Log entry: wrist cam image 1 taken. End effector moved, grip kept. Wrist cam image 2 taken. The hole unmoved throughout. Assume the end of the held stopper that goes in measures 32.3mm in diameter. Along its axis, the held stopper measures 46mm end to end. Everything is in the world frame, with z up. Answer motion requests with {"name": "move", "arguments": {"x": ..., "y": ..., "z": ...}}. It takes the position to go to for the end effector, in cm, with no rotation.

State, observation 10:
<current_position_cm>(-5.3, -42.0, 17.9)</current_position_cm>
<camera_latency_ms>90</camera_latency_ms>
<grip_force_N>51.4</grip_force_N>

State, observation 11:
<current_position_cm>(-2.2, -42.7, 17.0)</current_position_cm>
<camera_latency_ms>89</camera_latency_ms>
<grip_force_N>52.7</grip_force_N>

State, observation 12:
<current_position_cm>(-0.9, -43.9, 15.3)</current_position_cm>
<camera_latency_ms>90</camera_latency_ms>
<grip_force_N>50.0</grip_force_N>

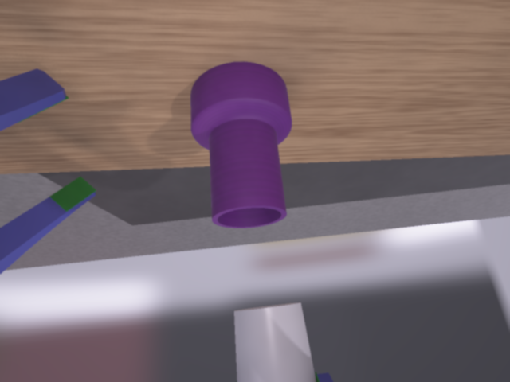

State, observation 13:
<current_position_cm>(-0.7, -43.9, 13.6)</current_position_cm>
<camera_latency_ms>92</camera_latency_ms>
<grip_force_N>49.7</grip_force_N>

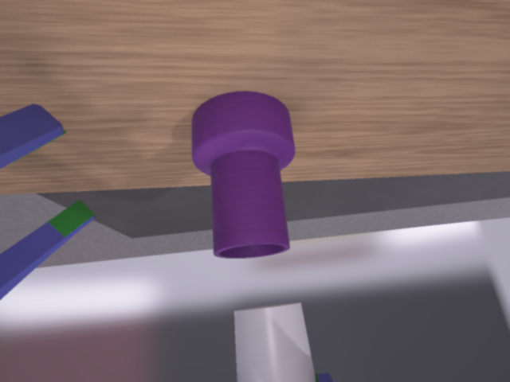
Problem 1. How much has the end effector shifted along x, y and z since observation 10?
(4.6, -1.9, -4.3)

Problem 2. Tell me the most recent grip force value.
49.7 N
